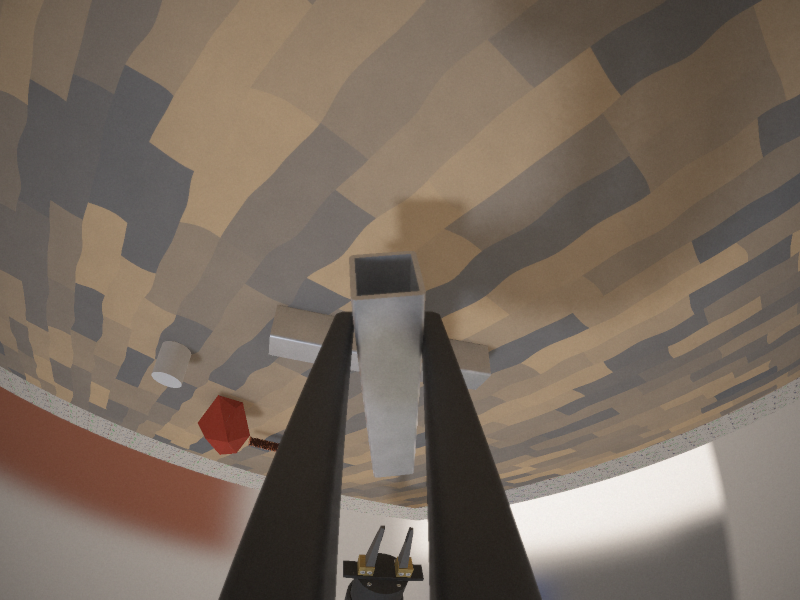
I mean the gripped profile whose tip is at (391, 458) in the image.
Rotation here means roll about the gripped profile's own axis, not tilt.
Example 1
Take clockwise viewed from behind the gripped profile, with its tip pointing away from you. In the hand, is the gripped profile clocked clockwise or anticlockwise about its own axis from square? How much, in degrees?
Anticlockwise, 7°
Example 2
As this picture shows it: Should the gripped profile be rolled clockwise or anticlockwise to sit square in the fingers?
Clockwise
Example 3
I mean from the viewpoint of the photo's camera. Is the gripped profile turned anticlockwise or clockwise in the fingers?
Anticlockwise
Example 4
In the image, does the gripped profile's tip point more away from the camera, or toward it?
Away
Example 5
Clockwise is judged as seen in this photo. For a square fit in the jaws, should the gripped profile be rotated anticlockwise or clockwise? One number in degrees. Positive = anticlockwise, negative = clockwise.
-7
